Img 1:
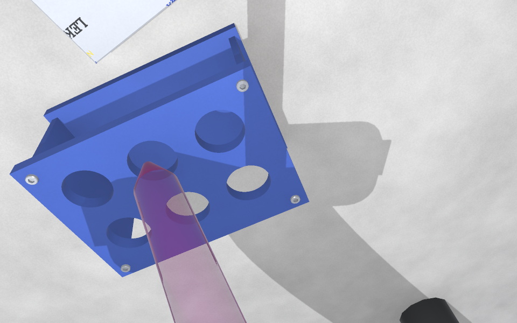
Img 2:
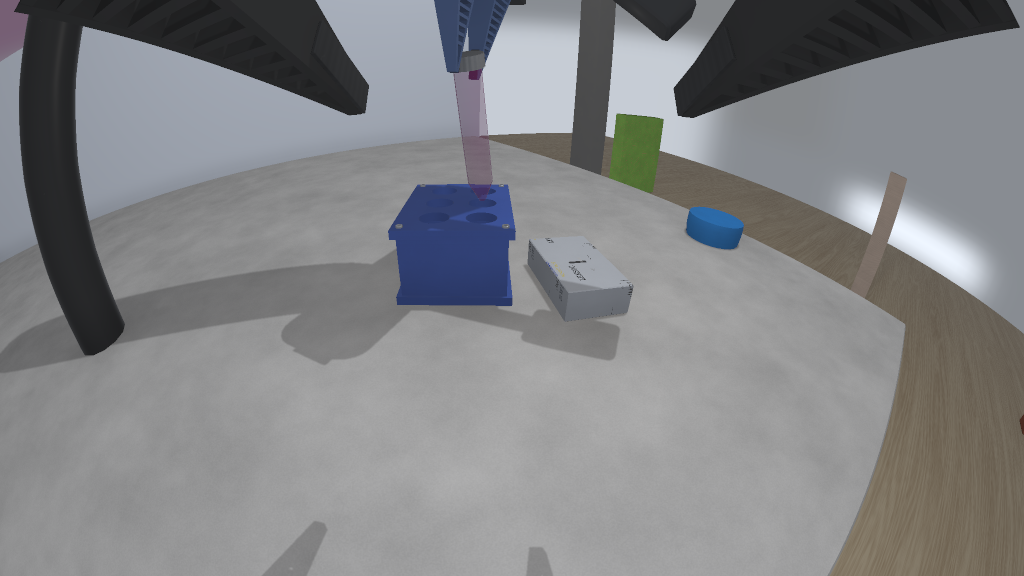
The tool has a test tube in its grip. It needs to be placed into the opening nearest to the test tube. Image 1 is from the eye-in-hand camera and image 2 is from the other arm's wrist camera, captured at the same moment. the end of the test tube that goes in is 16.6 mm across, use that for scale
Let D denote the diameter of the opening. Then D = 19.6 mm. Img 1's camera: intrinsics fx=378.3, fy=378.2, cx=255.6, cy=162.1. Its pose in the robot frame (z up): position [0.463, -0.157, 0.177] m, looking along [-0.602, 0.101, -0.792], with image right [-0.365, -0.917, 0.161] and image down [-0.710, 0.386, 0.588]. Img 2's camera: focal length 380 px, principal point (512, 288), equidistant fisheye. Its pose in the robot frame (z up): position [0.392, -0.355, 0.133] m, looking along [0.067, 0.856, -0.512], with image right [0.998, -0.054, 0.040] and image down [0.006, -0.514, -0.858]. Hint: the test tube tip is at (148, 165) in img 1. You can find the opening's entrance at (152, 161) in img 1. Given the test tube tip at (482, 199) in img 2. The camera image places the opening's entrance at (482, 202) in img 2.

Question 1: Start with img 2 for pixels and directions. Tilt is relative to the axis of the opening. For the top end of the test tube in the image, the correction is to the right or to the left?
right
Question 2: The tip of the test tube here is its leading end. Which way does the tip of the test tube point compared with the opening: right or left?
Right
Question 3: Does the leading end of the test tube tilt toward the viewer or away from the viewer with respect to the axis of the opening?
Away
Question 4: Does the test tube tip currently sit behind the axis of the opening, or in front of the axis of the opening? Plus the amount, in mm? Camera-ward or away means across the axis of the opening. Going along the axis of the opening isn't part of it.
2 mm behind
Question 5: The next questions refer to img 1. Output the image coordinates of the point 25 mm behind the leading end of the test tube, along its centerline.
(163, 205)
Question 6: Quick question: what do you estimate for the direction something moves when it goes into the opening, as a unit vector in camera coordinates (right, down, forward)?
[-0.16, -0.59, 0.79]
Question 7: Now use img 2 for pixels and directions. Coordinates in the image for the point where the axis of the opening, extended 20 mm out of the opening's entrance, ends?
(482, 175)
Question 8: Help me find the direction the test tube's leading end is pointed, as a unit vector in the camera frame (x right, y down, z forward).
[0.06, 0.70, 0.72]
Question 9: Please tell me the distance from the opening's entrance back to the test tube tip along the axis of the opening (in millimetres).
2
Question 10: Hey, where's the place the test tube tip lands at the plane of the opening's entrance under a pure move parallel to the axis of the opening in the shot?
(482, 202)
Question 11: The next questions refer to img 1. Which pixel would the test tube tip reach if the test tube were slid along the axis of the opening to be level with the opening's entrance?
(148, 163)
